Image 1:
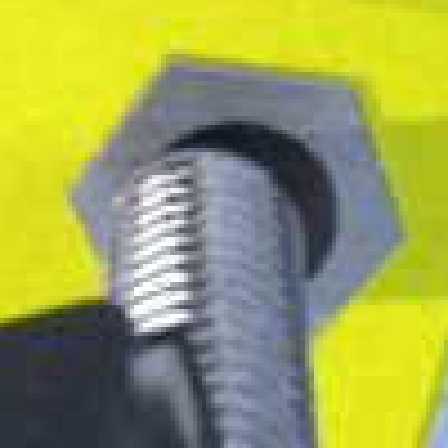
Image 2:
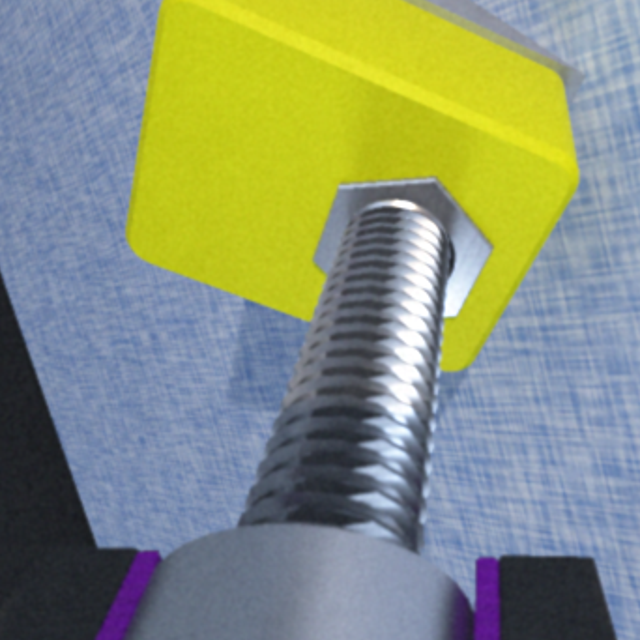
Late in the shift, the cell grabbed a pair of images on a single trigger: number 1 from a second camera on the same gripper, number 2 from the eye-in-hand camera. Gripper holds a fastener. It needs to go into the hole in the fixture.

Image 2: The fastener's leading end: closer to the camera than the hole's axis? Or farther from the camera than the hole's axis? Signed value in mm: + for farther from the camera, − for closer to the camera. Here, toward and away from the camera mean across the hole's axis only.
-3.2

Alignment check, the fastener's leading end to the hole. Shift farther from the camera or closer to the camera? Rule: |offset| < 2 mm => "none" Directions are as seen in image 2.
farther

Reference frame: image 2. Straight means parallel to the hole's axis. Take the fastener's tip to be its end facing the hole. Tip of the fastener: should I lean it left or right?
Right.

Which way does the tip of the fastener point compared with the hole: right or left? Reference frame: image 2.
Left
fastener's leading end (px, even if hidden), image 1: (203, 239)
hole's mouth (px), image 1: (236, 220)
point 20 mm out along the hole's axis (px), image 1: (236, 335)
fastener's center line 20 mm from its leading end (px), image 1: (202, 348)
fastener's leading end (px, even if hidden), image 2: (396, 244)
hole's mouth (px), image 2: (401, 255)
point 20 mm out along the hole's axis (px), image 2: (381, 322)
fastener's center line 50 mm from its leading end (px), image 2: (345, 477)
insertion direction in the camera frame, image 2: [0.06, -0.53, 0.84]
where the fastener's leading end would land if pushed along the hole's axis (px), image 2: (398, 239)
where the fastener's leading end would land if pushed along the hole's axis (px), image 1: (204, 230)

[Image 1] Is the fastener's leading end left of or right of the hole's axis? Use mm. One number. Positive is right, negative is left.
-3.3
